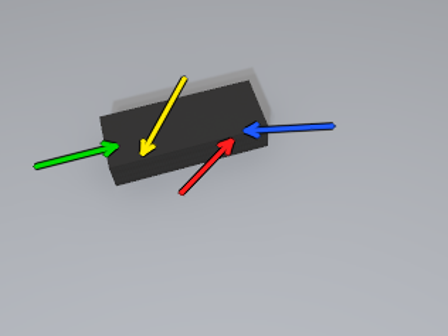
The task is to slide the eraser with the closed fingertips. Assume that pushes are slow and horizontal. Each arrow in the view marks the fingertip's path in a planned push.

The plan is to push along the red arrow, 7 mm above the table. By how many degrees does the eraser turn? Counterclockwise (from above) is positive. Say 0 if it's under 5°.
18
